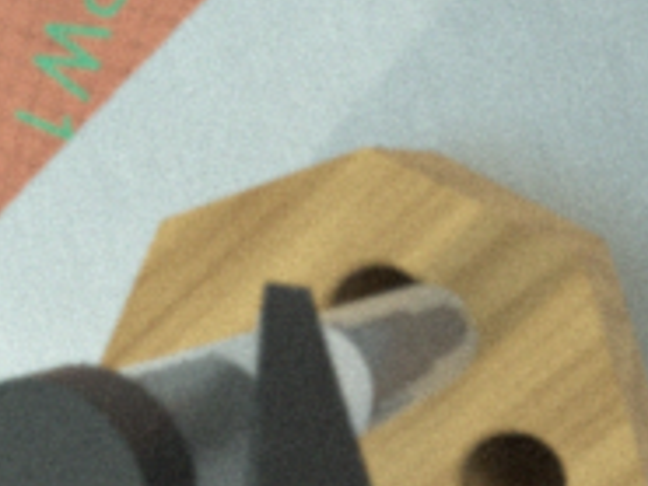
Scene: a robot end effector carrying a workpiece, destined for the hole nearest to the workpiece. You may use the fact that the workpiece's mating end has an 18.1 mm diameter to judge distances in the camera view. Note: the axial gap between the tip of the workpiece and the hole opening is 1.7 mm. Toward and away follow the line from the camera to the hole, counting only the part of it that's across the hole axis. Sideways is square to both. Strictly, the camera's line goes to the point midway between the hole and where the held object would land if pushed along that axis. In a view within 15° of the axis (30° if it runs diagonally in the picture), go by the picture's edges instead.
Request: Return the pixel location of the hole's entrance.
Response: (378, 318)
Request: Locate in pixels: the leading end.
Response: (428, 335)
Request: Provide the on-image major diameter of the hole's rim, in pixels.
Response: 108
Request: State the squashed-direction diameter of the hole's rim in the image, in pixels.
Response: 103
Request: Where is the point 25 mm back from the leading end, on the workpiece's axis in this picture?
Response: (383, 355)
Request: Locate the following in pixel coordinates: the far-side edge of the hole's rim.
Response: (333, 341)
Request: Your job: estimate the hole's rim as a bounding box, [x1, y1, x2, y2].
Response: [327, 264, 431, 371]
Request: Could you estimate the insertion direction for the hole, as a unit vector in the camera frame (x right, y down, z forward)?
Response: [0.36, -0.09, 0.93]
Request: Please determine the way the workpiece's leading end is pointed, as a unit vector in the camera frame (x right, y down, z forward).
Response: [0.40, -0.08, 0.91]
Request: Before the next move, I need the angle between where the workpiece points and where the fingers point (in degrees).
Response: 30
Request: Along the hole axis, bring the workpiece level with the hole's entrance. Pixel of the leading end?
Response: (430, 334)
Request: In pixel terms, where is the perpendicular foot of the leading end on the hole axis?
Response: (375, 319)
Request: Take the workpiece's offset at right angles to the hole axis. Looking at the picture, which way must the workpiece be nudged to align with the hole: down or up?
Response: Up
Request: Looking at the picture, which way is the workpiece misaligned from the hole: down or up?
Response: Down
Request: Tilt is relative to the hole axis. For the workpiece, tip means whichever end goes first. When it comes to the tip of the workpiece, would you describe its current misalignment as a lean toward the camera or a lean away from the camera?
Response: Toward
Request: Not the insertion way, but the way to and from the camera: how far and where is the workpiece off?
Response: 7.0 mm too close to the camera
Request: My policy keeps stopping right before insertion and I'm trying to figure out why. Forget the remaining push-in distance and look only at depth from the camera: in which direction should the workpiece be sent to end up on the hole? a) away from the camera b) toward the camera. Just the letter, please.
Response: a
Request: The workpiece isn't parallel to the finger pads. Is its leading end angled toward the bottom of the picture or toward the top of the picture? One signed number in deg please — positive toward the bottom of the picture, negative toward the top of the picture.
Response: 14
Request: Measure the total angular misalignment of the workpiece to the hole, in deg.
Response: 3
